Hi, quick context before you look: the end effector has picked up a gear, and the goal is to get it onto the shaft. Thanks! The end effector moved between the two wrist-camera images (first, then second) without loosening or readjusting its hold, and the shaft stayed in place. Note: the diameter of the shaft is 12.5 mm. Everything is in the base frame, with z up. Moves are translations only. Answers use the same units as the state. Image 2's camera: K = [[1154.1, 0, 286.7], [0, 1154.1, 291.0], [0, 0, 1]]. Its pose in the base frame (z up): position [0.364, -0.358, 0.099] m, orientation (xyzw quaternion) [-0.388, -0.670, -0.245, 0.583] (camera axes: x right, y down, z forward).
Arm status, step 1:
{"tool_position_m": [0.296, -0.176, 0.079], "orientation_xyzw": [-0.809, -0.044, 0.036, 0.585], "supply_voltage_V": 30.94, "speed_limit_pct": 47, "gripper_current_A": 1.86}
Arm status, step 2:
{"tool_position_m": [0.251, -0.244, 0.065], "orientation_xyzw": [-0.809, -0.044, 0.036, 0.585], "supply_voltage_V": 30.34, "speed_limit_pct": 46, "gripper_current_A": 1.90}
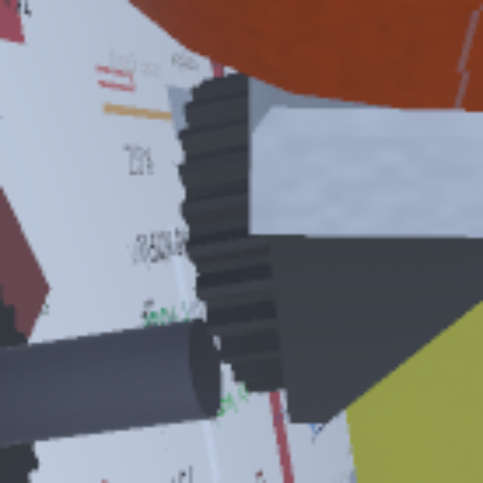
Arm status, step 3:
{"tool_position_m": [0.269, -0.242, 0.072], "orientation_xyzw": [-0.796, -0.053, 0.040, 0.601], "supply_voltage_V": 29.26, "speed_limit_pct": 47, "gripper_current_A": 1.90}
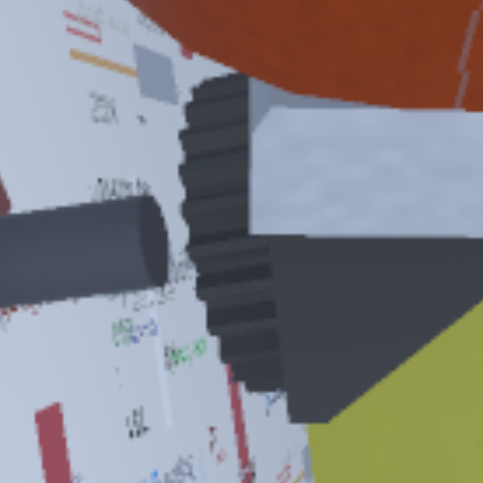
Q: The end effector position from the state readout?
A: [0.269, -0.242, 0.072]
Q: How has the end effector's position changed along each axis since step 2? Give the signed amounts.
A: [0.018, 0.002, 0.007]
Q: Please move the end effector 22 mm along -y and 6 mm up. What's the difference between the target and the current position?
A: [0.000, -0.022, 0.006]
